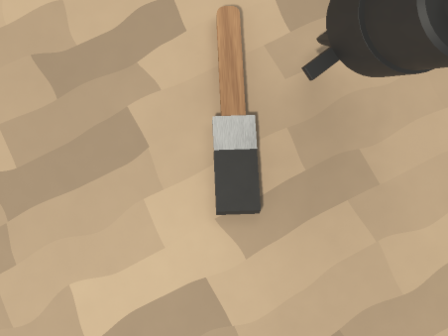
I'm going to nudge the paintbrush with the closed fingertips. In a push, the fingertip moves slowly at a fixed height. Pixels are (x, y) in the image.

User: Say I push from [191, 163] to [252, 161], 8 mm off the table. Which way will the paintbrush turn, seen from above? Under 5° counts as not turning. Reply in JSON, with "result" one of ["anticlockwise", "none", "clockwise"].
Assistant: {"result": "anticlockwise"}
